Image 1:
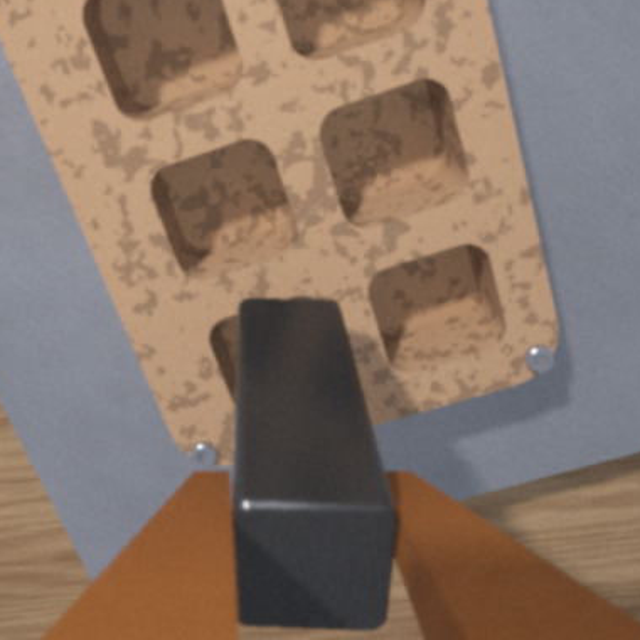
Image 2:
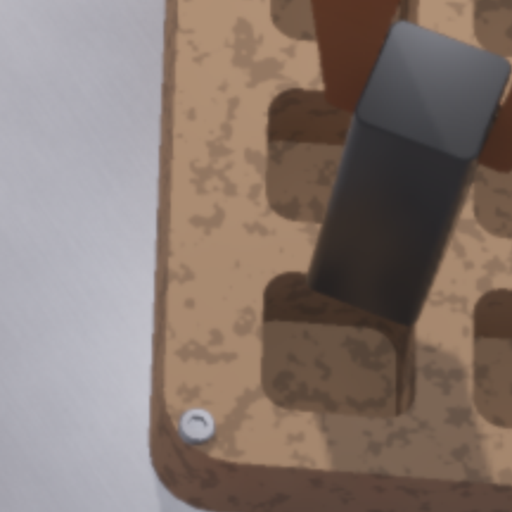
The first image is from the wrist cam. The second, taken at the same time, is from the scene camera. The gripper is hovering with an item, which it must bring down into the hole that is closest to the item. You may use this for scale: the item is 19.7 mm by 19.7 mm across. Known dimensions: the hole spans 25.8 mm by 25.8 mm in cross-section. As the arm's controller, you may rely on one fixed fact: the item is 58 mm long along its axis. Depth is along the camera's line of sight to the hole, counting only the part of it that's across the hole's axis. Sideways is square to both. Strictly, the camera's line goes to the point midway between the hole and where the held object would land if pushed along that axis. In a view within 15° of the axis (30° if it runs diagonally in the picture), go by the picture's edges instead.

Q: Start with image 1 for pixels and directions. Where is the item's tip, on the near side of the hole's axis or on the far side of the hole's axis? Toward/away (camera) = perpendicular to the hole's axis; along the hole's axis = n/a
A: near side
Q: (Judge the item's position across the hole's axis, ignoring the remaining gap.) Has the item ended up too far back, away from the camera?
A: No
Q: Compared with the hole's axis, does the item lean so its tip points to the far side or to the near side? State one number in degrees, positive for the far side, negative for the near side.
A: -1
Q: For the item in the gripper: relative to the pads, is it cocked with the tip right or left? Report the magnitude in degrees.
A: right, 3 degrees
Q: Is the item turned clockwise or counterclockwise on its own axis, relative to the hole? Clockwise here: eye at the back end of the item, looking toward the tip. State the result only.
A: clockwise
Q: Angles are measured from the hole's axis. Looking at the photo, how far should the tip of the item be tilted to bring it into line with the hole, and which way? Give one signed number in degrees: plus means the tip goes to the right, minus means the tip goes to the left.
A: -2°
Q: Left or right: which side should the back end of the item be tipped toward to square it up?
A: Right
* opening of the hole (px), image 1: (278, 358)
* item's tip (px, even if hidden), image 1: (287, 343)
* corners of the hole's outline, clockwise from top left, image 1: (202, 325), (318, 289), (351, 390), (240, 423)
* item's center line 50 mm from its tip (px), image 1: (307, 526)
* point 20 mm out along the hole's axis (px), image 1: (284, 409)
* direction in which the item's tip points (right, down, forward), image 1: [0.04, -0.35, 0.94]
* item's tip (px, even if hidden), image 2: (378, 259)
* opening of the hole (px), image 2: (338, 344)
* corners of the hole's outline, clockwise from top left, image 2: (263, 269), (416, 281), (415, 420), (260, 408)
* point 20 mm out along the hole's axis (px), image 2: (359, 290)
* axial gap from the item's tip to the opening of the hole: 12.9 mm
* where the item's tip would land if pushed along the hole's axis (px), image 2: (364, 294)
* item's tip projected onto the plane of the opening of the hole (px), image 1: (283, 314)
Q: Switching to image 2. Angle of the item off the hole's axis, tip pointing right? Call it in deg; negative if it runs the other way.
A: 1
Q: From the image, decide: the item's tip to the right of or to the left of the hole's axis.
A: right
